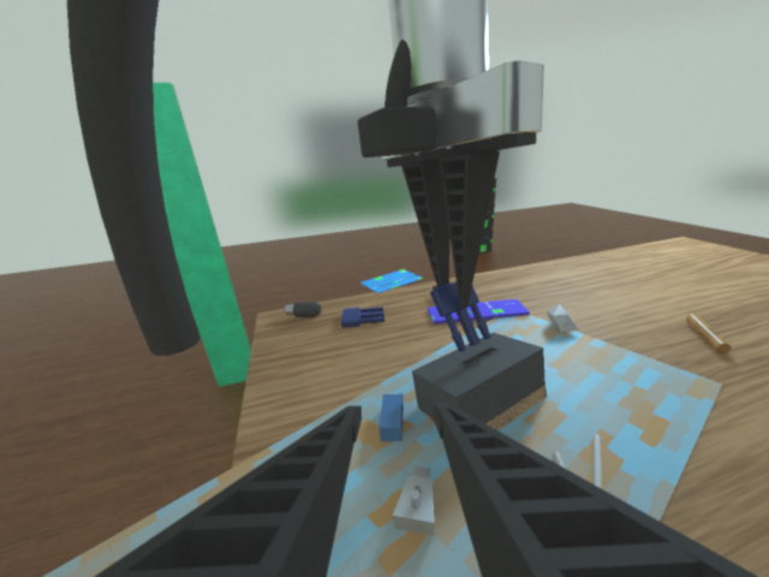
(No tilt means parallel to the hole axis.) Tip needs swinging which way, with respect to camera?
Away from the camera.
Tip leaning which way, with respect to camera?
Toward the camera.
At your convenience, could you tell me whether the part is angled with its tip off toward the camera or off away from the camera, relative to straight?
Toward
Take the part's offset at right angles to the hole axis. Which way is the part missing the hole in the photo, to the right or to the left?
It's missing it to the left.
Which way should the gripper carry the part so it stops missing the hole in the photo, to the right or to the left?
It should carry it to the right.
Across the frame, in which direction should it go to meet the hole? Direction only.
right
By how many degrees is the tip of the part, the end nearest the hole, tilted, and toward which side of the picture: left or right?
17° to the right
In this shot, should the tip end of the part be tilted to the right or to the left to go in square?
It should be tilted to the left.
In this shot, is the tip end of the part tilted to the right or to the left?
It's tilted to the right.
